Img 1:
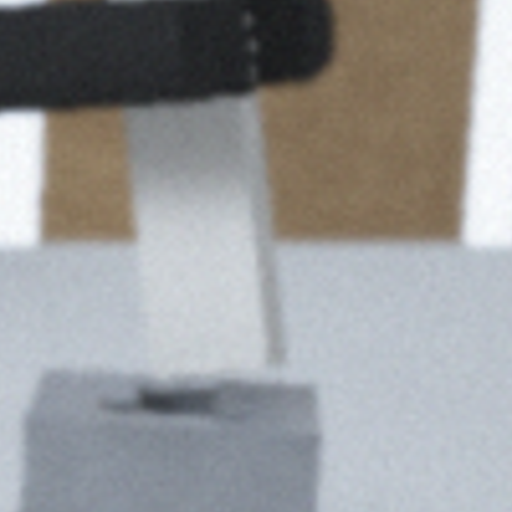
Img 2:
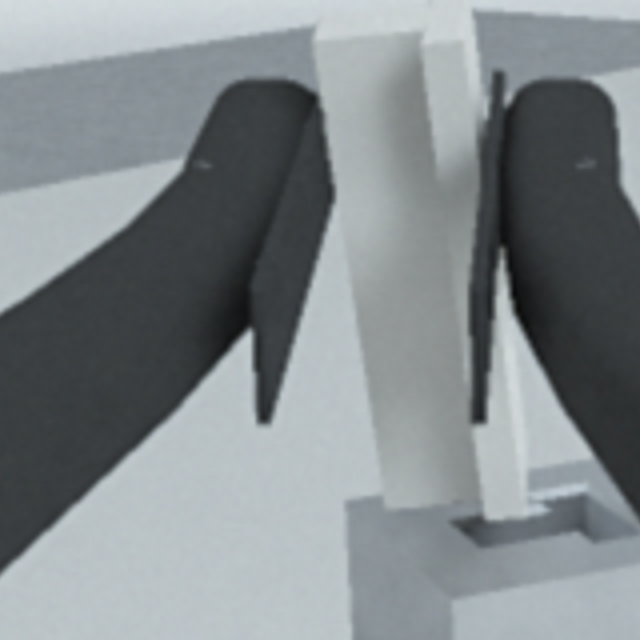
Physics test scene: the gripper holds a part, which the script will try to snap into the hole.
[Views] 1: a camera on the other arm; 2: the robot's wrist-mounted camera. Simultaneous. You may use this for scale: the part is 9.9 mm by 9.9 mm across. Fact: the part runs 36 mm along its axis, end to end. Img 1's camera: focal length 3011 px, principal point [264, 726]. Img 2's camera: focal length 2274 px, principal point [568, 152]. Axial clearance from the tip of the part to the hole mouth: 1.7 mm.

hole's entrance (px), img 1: [176, 400]
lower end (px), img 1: [237, 371]
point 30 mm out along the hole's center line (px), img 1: [197, 7]
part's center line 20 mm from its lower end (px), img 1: [209, 117]
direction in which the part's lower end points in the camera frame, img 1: [0.11, 0.99, 0.13]
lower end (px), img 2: [457, 488]
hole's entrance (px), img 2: [544, 520]
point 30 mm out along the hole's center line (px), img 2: [528, 98]
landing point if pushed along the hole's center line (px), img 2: [458, 511]
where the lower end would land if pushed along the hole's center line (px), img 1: [235, 393]
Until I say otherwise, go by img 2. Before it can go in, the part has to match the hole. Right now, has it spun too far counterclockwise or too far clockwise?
clockwise
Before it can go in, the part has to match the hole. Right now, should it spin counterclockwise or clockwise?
counterclockwise
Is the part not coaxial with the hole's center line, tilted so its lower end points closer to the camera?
no
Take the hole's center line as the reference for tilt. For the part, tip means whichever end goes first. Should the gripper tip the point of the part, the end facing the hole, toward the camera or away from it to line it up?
Toward the camera
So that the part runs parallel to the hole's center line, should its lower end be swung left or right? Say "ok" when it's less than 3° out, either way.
left
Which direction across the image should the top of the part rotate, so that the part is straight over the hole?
Right
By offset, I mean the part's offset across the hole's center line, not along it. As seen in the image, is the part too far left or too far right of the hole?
Too far left
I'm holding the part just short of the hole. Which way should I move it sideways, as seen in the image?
Right.
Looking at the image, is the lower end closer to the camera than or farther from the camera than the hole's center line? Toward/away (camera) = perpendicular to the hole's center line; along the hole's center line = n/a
farther
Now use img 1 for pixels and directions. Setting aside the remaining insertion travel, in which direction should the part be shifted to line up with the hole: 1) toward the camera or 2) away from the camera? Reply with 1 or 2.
1
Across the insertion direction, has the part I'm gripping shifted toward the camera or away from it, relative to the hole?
It has shifted away from the camera.
